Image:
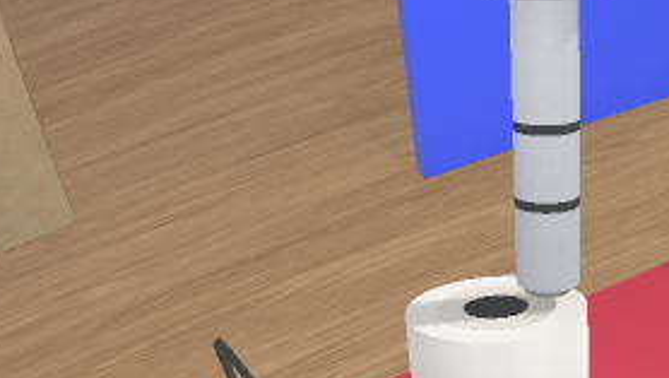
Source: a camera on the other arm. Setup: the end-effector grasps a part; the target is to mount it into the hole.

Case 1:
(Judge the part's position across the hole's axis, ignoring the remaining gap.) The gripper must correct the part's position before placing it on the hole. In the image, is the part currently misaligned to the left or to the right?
To the right

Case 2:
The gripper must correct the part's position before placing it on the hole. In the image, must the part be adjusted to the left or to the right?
To the left

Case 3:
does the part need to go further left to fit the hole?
yes

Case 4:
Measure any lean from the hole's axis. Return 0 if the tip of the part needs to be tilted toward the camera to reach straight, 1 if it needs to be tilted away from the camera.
0

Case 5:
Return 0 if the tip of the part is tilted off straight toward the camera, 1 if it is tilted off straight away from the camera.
1
